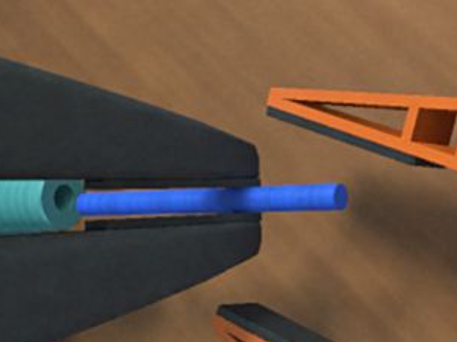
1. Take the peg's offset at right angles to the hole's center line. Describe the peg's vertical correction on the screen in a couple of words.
Move it up

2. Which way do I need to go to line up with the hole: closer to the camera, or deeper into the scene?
Closer to the camera.
